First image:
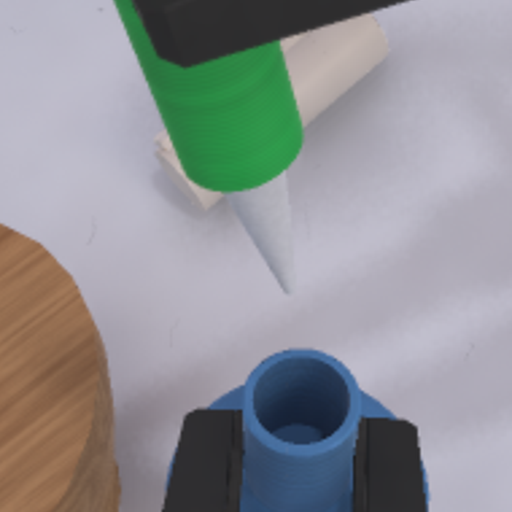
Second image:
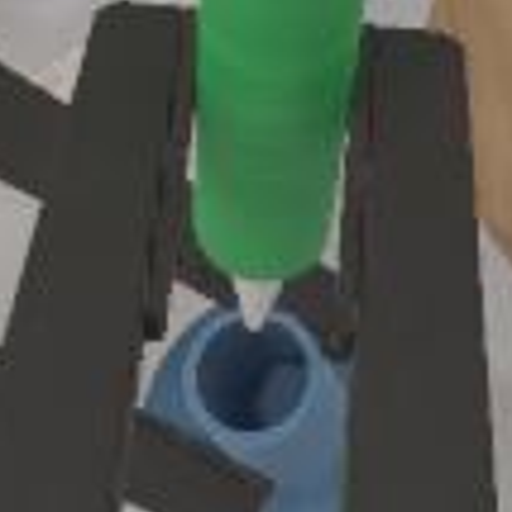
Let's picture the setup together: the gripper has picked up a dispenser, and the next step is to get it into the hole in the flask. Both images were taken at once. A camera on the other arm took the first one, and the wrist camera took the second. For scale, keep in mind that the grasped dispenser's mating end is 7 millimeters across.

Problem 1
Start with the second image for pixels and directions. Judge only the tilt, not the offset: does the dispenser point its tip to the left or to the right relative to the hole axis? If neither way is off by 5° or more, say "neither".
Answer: Left
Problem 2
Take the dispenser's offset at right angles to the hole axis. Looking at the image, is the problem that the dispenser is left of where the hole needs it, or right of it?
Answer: It's right of it.
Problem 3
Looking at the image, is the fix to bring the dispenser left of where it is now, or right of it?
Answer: The fix is to bring it left.
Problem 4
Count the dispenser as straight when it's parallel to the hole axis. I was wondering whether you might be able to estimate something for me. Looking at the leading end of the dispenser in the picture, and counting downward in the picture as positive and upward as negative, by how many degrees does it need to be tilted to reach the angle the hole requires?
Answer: -8.4°
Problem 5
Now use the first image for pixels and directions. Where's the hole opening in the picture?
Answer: (301, 399)
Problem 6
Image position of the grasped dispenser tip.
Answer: (290, 289)
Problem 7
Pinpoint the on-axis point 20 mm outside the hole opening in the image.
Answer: (305, 312)
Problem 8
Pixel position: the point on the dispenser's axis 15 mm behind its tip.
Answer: (256, 187)
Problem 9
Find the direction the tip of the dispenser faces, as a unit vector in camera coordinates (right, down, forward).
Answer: [0.23, 0.53, 0.81]
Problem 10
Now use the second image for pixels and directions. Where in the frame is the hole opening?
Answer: (252, 374)
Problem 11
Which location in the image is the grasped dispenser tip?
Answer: (254, 322)
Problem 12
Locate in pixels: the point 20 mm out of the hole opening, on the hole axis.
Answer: (211, 320)
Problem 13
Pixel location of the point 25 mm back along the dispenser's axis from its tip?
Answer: (265, 192)
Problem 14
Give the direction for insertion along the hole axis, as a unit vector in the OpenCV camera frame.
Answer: [0.18, 0.45, 0.87]
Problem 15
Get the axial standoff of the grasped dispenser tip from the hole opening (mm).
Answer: 18.9
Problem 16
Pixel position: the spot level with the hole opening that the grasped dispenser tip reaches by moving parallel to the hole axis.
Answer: (288, 373)
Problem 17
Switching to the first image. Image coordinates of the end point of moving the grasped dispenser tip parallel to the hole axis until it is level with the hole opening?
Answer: (288, 374)
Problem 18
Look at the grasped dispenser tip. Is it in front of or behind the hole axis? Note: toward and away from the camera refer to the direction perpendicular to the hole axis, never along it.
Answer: Behind
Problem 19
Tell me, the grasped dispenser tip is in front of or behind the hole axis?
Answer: Behind
